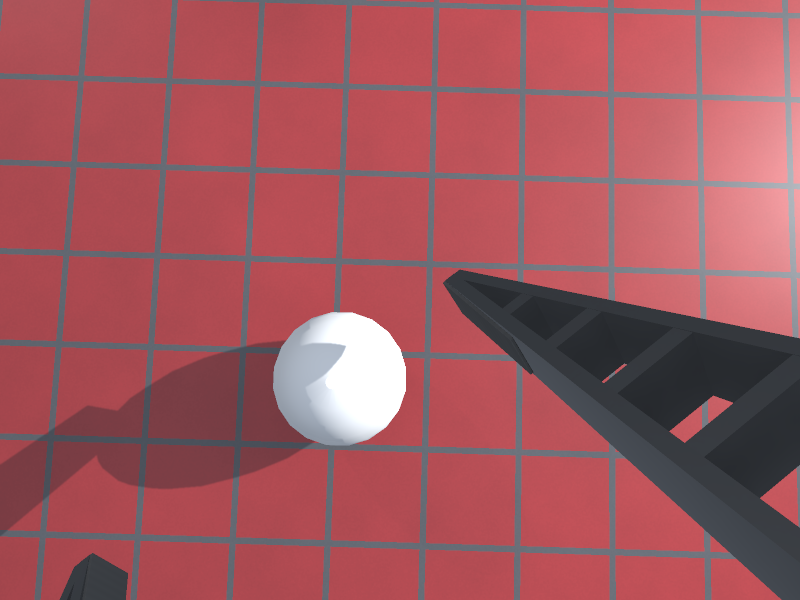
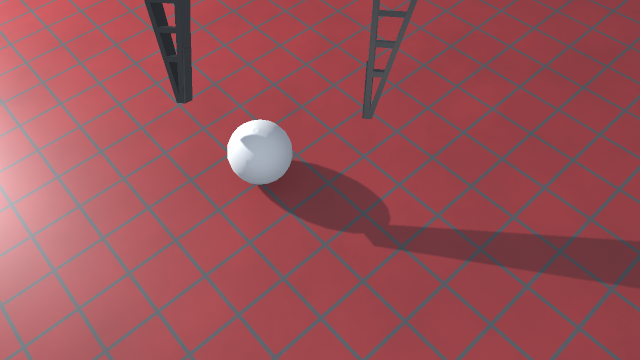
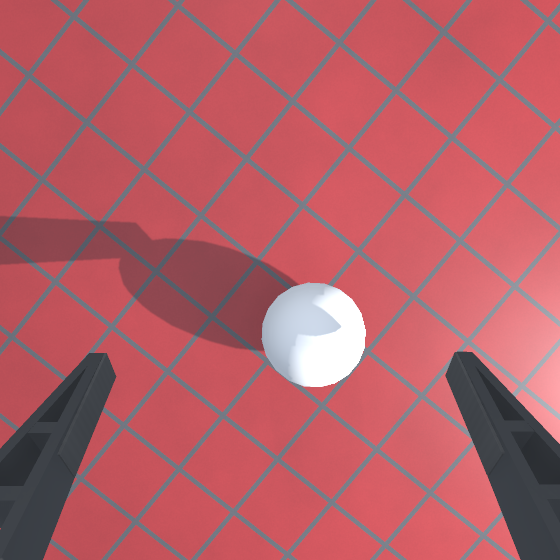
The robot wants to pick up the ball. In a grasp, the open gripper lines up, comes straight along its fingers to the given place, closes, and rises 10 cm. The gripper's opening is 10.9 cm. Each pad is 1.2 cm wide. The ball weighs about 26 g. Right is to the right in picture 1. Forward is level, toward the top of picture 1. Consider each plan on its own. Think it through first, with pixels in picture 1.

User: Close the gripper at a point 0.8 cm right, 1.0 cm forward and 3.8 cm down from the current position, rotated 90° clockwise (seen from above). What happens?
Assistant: Open fingertips: (236, 248) and (435, 515)
Their height above the table: 2.4 cm
Way in: clear.
The fingers overlap it by 1.9 cm from their tips.
Width at the pads: 4.2 cm
Once gripped, the pads press on it about 10° from head-on.
Weight: about 26 g
Center of mass: (340, 378)
The pads can hold that.
Answer: It's held firmly, and lifts cleanly.

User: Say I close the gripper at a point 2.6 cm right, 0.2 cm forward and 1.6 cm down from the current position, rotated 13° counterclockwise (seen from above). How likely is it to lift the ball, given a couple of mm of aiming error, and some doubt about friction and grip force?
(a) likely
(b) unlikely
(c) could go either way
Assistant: Open fingertips: (261, 566) and (506, 268)
Their height above the table: 4.7 cm
Way in: clear.
Between the pads: nothing. They close 0.9 cm short of it.
Answer: b

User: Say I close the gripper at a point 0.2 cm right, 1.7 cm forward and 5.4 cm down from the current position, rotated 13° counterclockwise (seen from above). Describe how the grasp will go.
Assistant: Open fingertips: (221, 477) and (419, 242)
Their height above the table: 0.9 cm
Way in: clear.
The fingers overlap it by 3.9 cm from their tips.
Width at the pads: 4.3 cm
Once gripped, the pads press on it head-on.
Weight: about 26 g
Center of mass: (340, 378)
The pads can hold that.
Answer: It's held firmly, and lifts cleanly.

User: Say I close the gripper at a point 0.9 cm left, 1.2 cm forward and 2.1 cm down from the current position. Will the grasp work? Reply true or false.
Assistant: Open fingertips: (120, 491) and (415, 265)
Their height above the table: 4.1 cm
Way in: clear.
The fingers overlap it by 0.6 cm from their tips.
They meet a corner or a slope.
That's too steep for friction to hold.
Answer: false

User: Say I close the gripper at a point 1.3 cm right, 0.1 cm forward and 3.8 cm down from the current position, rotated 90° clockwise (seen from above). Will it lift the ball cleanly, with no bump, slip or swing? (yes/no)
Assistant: Open fingertips: (251, 276) and (452, 545)
Their height above the table: 2.5 cm
Way in: clear.
The fingers overlap it by 1.8 cm from their tips.
Width at the pads: 4.2 cm
Once gripped, the pads press on it about 15° from head-on.
Weight: about 26 g
Center of mass: (340, 378)
The pads can hold that.
Answer: yes

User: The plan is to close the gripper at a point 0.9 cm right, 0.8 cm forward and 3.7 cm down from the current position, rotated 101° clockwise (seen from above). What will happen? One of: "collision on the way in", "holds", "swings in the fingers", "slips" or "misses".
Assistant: Open fingertips: (264, 239) and (414, 540)
Their height above the table: 2.6 cm
Way in: clear.
The fingers overlap it by 1.8 cm from their tips.
Width at the pads: 4.1 cm
Once gripped, the pads press on it about 15° from head-on.
Weight: about 26 g
Center of mass: (340, 378)
The pads can hold that.
Answer: holds
